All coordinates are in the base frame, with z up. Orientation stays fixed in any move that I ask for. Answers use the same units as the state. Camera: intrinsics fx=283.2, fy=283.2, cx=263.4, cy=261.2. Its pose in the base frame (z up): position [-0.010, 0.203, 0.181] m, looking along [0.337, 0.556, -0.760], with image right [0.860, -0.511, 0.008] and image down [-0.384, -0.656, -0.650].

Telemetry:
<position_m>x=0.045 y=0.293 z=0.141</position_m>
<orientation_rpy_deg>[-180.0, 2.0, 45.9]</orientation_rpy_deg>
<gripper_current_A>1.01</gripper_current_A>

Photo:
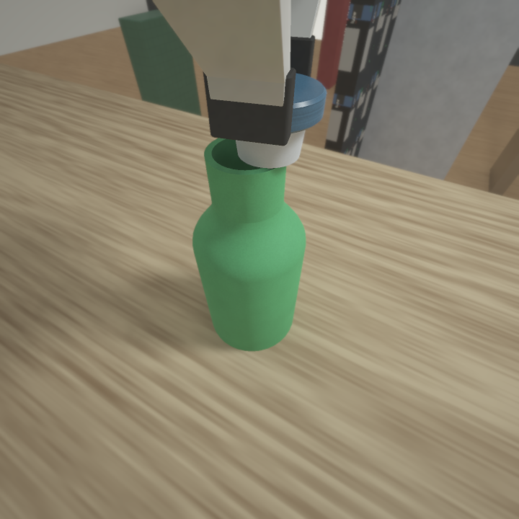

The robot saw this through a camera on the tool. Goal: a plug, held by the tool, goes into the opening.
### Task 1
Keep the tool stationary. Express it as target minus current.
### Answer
x=0.000 y=0.000 z=0.000
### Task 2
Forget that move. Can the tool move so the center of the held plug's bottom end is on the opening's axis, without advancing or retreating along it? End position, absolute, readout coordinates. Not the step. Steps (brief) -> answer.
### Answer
Now at x=0.045 y=0.293 z=0.141
Move by x=-0.007 y=0.006 z=0.000
x: 0.045 - 0.007 = 0.038
y: 0.293 + 0.006 = 0.299
z: 0.141 + 0.000 = 0.141
So: x=0.038 y=0.299 z=0.141
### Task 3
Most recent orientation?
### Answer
[-180.0, 2.0, 45.9]
